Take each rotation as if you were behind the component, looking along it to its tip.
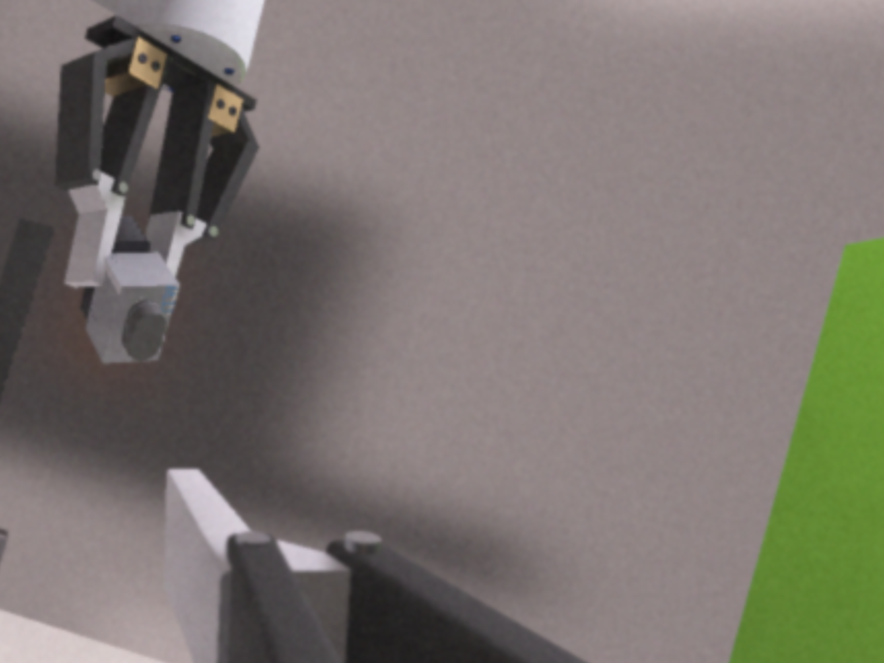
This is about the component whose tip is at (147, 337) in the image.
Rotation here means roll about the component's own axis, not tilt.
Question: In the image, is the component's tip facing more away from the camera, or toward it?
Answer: toward

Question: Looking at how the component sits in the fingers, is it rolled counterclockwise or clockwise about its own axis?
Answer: clockwise

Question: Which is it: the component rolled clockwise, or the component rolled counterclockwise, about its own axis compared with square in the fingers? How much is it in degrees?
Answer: clockwise, 24°
